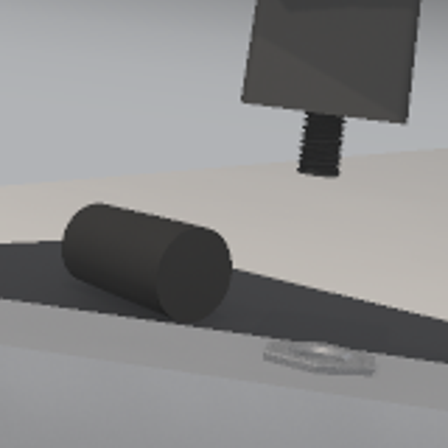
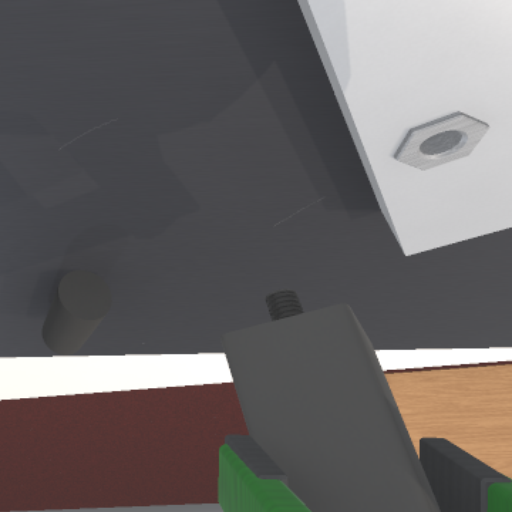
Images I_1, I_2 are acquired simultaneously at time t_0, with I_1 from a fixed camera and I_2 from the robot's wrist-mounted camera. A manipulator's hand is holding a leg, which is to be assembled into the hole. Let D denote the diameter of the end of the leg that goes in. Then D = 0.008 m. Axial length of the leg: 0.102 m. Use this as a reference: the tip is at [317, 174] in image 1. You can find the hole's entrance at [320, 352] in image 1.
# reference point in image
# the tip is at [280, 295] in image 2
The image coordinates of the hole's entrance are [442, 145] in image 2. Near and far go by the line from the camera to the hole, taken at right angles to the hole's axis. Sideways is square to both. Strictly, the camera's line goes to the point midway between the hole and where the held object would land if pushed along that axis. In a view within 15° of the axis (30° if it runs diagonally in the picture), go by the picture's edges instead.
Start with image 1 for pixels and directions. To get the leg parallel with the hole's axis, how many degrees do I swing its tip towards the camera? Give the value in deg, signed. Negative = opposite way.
0
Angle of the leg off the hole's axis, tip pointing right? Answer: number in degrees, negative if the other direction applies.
0
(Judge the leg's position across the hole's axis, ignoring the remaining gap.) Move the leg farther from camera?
No
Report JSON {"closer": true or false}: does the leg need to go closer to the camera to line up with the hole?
{"closer": true}
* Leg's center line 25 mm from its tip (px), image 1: [336, 34]
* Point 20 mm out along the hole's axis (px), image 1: [337, 229]
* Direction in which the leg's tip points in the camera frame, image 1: [-0.12, 0.98, 0.13]
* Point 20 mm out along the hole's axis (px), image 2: [488, 212]
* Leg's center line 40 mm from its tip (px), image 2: [342, 468]
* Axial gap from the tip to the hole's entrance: 23 mm
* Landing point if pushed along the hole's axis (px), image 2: [254, 221]
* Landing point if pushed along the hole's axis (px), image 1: [300, 301]
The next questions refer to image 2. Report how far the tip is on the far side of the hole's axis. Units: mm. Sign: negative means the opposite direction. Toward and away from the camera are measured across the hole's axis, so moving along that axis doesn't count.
5
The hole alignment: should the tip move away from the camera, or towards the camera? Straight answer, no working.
Towards
